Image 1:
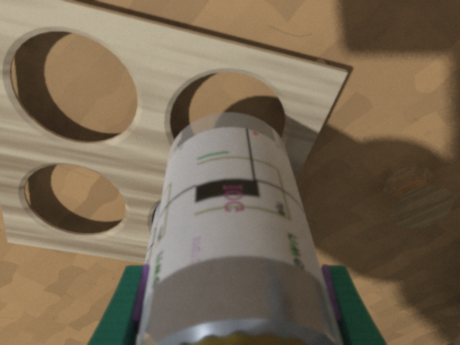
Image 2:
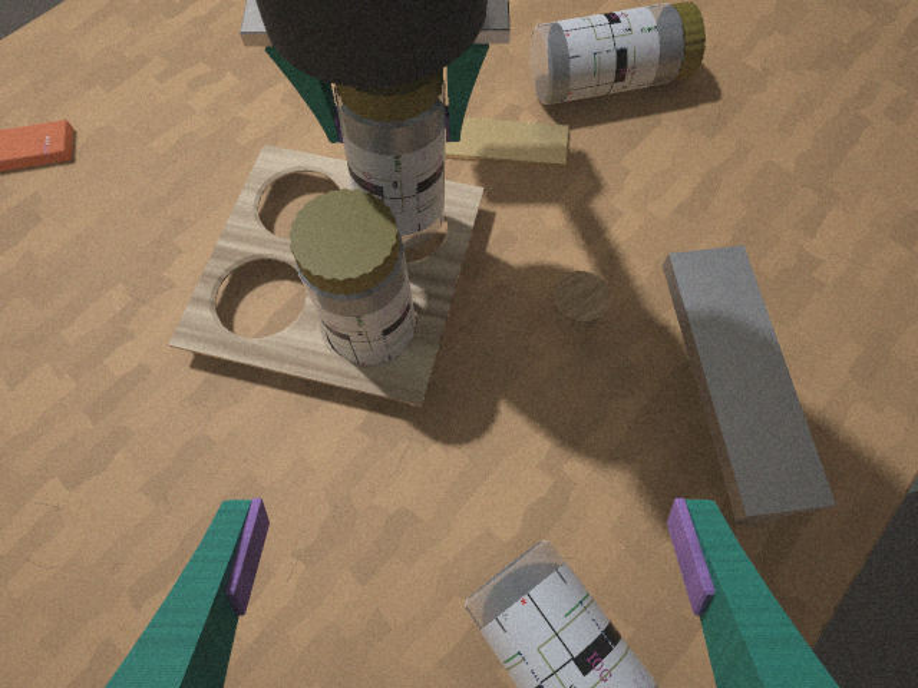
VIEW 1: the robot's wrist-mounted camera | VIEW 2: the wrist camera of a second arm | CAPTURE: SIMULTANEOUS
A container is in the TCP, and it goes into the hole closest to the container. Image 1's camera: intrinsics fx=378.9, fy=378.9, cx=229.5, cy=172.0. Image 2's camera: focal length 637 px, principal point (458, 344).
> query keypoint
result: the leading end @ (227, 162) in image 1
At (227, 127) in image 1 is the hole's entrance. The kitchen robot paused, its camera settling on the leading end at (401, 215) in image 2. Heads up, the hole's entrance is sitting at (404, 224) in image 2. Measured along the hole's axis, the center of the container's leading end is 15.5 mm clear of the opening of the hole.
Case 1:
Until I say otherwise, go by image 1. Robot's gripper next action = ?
Tilt the container's tail end 2° left and 3° away from the camera, pivoting on its leading end. Move the container 5.2 mm toward the camera. Then push it straight in.
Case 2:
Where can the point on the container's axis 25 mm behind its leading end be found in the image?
(230, 207)
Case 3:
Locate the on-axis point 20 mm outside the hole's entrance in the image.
(227, 158)
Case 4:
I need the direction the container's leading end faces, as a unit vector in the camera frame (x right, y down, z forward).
[-0.04, -0.59, 0.81]
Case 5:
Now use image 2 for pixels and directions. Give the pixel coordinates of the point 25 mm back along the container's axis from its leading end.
(398, 180)
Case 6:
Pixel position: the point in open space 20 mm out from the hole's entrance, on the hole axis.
(400, 200)
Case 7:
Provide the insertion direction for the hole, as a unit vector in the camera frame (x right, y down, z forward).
[0.01, 0.41, 0.91]
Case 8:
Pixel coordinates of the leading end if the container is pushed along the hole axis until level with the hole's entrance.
(403, 232)
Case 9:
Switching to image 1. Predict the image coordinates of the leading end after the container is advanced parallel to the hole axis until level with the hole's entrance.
(228, 139)
